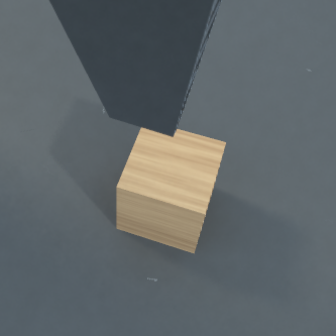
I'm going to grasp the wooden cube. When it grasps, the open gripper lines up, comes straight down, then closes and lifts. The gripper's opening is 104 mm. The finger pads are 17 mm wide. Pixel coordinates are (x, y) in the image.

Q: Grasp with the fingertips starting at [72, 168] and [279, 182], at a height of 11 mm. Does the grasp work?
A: Yes.
